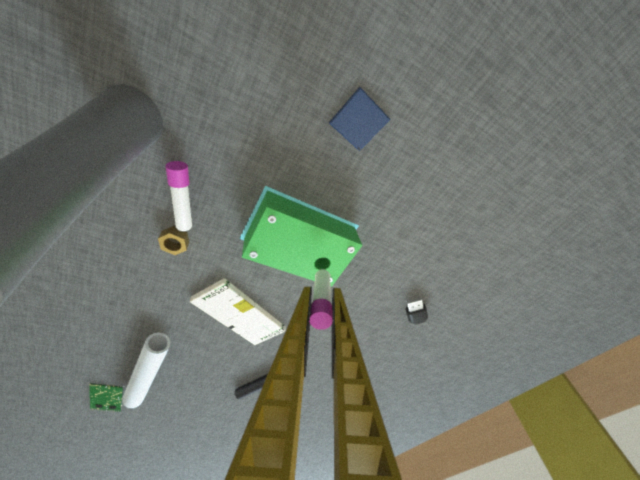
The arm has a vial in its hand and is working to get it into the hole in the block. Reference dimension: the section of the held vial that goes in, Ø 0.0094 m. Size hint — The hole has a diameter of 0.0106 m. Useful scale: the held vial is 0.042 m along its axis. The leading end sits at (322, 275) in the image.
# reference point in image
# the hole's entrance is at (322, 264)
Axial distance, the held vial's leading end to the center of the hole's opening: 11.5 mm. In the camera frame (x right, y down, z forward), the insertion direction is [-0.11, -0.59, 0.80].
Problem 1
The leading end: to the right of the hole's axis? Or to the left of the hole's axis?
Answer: left
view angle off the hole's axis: 41 degrees
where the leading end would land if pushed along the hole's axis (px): (320, 263)
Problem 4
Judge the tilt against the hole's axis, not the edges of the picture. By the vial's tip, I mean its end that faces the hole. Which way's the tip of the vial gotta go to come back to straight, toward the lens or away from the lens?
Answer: Toward
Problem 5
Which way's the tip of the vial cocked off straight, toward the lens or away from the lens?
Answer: Away
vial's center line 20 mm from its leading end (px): (322, 294)
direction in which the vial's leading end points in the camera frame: [0.06, -0.45, 0.89]
